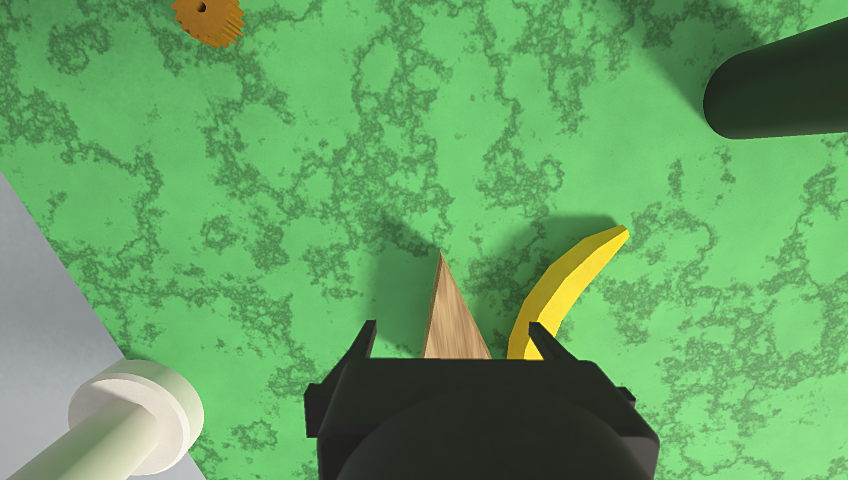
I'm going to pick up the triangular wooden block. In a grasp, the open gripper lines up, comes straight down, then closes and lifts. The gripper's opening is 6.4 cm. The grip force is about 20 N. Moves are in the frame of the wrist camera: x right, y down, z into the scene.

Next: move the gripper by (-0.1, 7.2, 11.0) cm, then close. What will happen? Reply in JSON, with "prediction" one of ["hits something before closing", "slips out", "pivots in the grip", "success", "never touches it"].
{"prediction": "never touches it"}

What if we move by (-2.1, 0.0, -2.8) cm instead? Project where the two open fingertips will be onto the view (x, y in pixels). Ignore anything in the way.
(303, 346) and (491, 348)

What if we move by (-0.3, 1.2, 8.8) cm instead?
(390, 310) and (485, 311)
